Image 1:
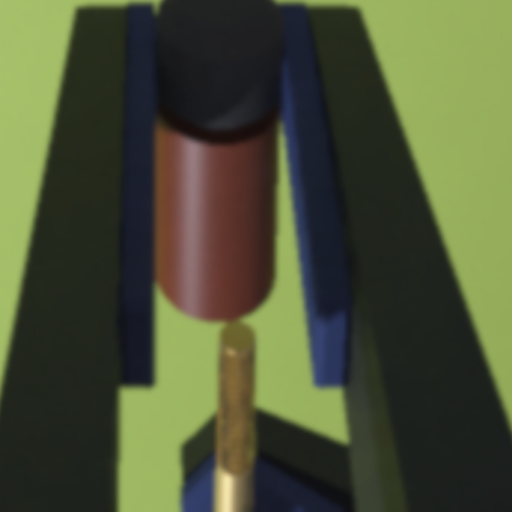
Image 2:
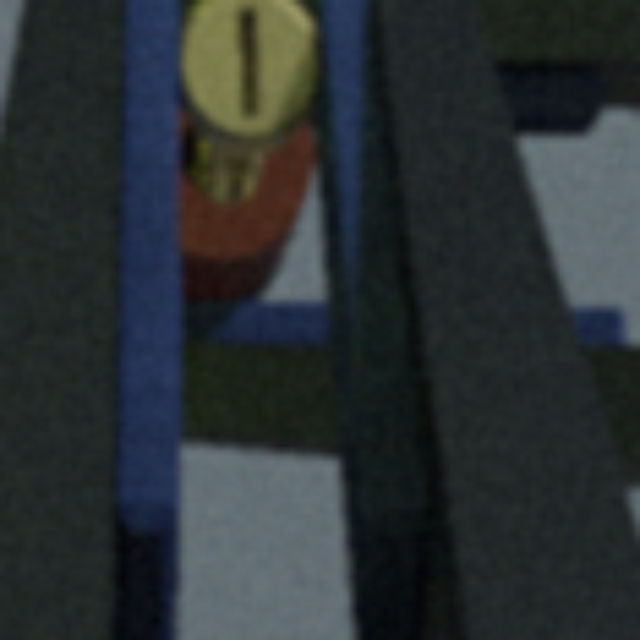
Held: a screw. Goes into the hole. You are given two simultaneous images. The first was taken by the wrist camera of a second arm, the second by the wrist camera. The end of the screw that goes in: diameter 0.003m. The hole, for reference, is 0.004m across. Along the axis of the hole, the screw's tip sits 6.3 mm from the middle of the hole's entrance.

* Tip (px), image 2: (226, 169)
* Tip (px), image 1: (237, 336)
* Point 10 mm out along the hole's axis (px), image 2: (227, 112)
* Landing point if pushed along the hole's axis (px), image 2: (221, 192)
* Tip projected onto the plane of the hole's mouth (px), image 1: (238, 270)
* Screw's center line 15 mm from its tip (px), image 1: (234, 485)

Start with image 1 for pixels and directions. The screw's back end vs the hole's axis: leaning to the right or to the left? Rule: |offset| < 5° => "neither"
neither
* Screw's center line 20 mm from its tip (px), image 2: (245, 80)
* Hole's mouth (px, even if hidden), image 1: (215, 269)
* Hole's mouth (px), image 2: (220, 152)

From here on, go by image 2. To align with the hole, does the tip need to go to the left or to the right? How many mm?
Left, 0.1 mm
